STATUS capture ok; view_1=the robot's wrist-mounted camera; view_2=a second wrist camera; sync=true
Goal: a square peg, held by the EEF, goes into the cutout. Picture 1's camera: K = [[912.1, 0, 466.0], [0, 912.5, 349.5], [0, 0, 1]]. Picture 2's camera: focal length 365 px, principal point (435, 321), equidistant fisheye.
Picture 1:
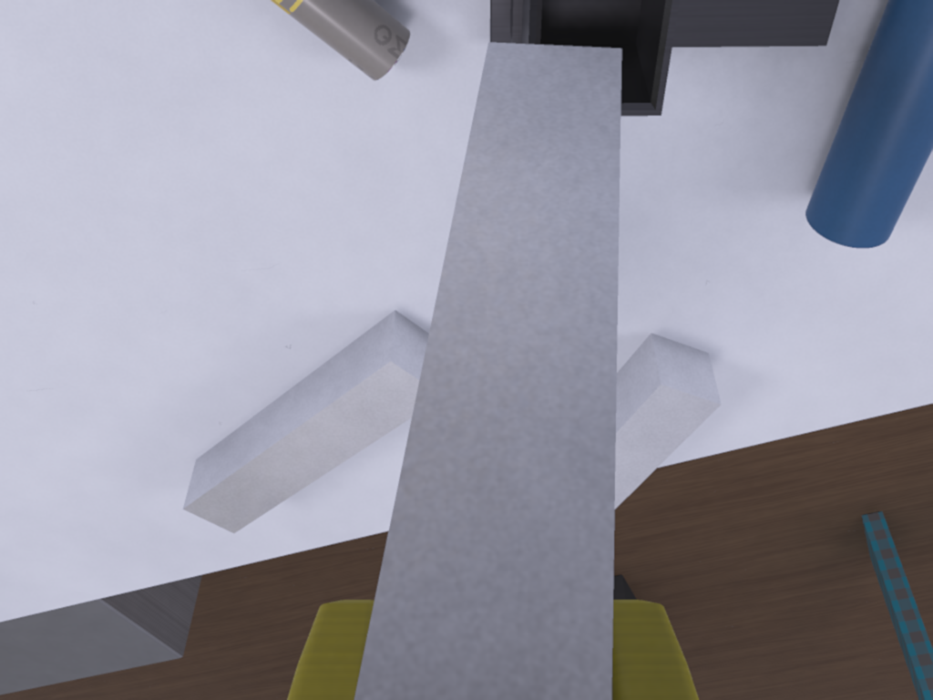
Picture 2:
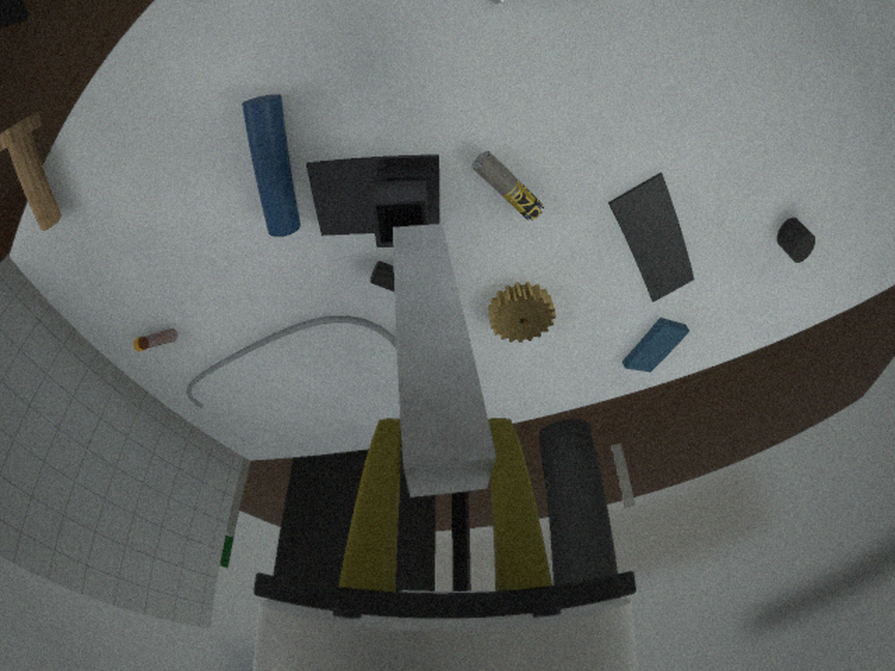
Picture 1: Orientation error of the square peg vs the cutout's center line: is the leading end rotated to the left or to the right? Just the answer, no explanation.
right

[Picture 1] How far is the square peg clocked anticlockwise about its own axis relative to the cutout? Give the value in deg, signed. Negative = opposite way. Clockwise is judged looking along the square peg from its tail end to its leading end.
0

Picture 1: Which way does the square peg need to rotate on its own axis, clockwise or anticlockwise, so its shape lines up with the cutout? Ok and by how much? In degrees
0 degrees

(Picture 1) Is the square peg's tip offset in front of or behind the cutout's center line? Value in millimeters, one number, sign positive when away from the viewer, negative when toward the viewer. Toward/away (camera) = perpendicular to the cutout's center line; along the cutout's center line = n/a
-3

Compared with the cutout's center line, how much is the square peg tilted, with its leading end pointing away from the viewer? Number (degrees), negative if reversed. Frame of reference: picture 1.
-1

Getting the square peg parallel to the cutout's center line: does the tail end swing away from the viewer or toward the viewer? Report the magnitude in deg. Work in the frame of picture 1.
1 degree toward
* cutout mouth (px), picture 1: (599, 53)
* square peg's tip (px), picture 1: (551, 103)
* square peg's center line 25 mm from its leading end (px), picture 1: (541, 192)
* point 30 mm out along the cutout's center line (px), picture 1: (616, 142)
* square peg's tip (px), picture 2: (418, 245)
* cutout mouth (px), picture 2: (399, 225)
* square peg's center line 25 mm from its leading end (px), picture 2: (422, 277)
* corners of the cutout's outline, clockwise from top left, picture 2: (375, 206), (421, 205), (422, 243), (380, 244)
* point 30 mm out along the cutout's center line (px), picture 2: (394, 260)
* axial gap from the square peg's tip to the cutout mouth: 18 mm
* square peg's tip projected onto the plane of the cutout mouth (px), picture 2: (420, 225)
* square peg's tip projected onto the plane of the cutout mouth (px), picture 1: (545, 51)

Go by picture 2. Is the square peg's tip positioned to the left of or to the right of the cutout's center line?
right

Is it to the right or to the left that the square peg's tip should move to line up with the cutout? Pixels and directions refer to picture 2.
left
